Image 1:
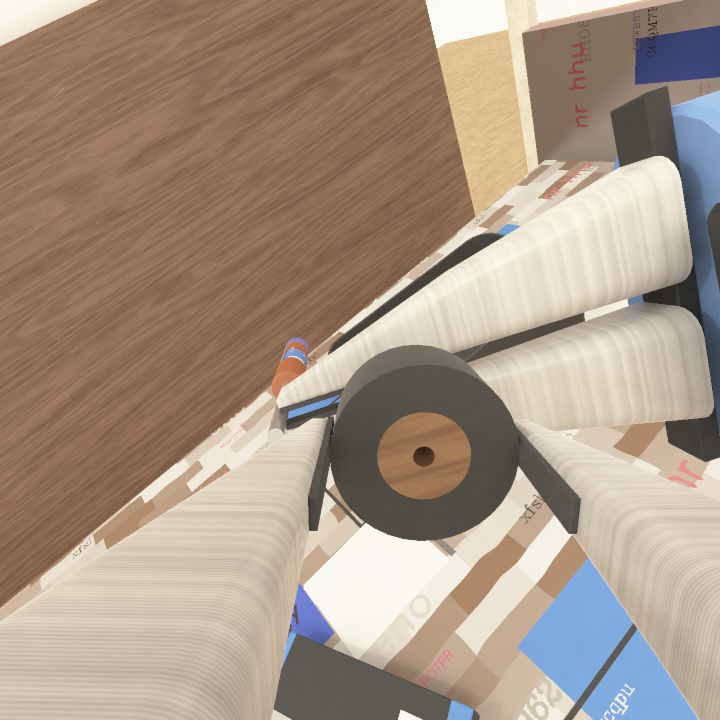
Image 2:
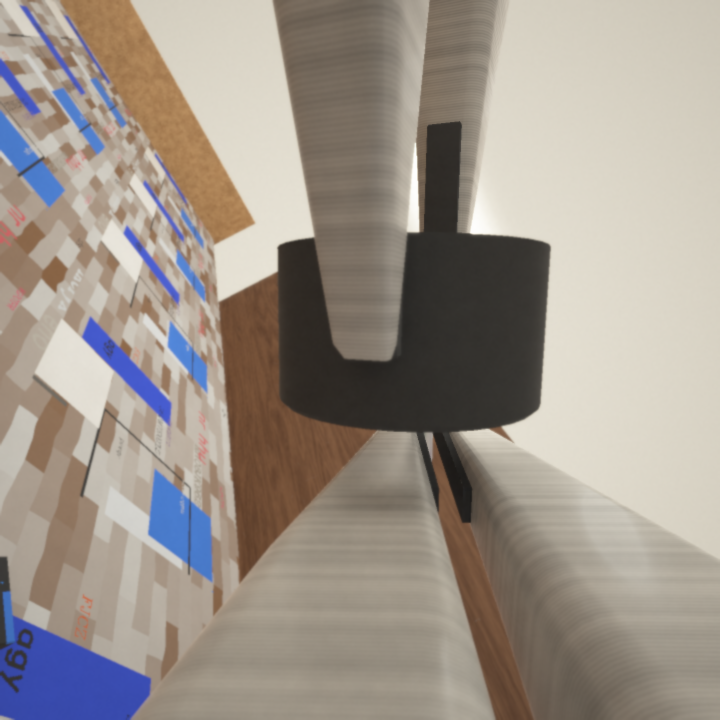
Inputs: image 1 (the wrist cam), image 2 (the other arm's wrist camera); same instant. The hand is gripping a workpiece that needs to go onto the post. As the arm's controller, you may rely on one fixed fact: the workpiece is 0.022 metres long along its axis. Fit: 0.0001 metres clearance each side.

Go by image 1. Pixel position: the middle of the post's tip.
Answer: [275, 436]
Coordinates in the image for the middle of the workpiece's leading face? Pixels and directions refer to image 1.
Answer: [413, 419]
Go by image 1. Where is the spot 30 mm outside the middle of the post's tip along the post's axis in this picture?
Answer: [260, 496]
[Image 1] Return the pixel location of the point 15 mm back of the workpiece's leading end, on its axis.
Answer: [420, 443]
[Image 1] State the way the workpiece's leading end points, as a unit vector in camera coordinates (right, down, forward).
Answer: [0.03, -0.22, 0.98]
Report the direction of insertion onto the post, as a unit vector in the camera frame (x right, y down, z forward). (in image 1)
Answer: [-0.08, -0.21, 0.98]
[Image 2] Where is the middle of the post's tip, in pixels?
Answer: [425, 359]
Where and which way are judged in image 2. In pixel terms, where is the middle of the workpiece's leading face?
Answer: [406, 398]
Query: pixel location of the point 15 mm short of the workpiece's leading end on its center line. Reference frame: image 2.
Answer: [408, 297]
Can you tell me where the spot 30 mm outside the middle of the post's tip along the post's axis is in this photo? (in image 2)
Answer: [428, 216]
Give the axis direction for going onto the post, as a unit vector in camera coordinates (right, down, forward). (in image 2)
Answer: [0.02, 0.97, 0.24]
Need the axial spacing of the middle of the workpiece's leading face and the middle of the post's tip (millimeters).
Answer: 2.1
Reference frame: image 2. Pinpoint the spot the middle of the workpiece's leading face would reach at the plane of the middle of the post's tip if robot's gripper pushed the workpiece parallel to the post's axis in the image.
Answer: [405, 411]
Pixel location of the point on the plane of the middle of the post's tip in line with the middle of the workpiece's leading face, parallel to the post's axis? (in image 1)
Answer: [412, 417]
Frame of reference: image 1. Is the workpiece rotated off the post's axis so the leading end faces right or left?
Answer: Right
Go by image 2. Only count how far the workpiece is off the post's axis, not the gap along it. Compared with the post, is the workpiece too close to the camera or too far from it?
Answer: Too close
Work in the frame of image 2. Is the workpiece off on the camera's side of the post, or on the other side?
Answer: the camera's side
